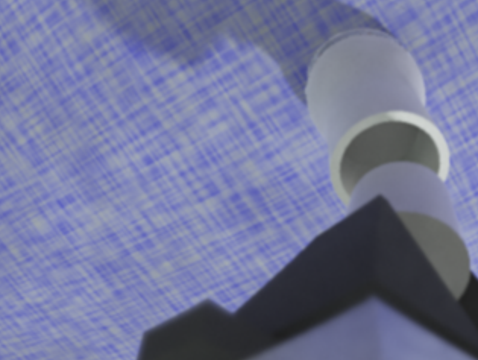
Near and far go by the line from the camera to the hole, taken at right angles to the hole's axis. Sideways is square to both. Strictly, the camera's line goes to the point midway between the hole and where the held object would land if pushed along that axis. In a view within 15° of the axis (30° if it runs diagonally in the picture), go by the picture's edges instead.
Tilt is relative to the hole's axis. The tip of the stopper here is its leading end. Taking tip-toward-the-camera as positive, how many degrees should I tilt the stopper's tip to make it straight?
7 degrees
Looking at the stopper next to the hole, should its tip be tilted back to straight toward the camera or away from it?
Its tip should be tilted back toward the camera.
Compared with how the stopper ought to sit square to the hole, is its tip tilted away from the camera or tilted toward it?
Away from the camera
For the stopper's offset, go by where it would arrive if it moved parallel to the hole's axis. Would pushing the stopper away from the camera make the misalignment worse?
Yes
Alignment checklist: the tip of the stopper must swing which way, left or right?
left
